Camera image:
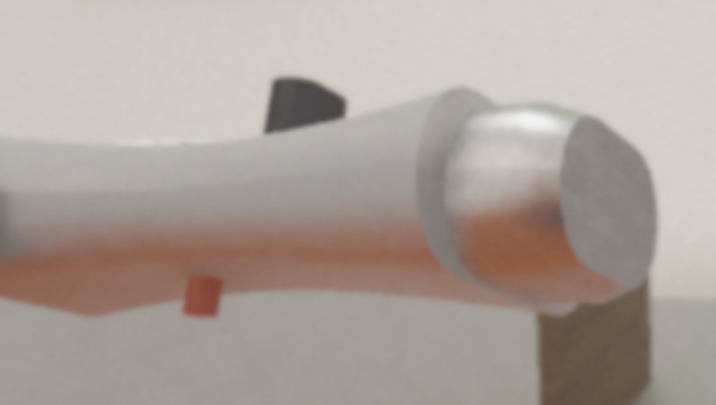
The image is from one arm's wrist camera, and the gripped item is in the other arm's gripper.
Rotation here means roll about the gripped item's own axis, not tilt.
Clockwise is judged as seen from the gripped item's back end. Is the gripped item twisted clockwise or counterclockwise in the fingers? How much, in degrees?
counterclockwise, 22°

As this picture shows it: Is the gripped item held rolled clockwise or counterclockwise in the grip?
clockwise

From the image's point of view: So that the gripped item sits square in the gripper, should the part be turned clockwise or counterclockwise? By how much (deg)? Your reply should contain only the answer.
counterclockwise, 22°

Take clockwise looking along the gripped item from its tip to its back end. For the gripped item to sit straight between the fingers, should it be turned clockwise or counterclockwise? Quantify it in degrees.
counterclockwise, 22°
